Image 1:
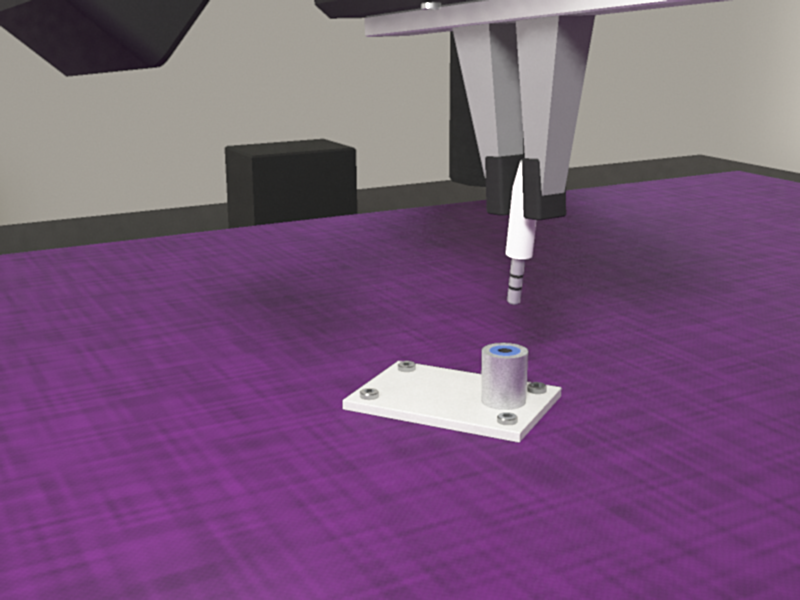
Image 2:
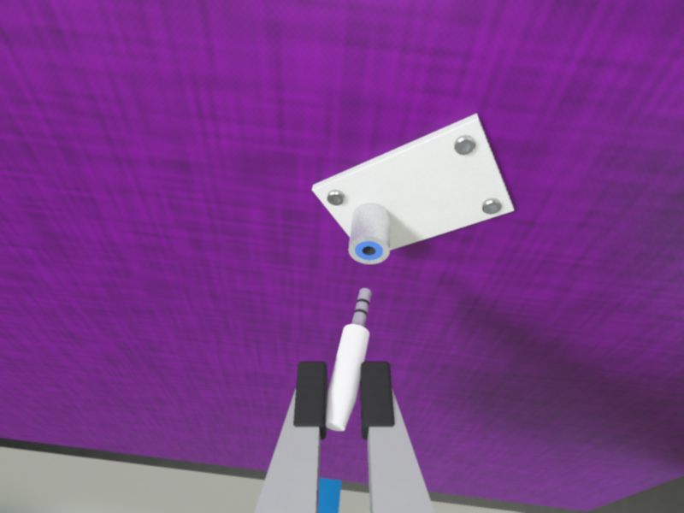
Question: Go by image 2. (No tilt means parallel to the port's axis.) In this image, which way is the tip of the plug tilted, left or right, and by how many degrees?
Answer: Right, 7 degrees
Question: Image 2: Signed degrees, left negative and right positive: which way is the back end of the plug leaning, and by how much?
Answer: -7°
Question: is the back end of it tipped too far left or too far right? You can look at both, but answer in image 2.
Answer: left
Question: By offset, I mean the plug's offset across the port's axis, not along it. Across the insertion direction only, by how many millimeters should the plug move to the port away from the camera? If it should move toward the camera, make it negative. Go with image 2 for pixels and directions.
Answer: -2.5 mm
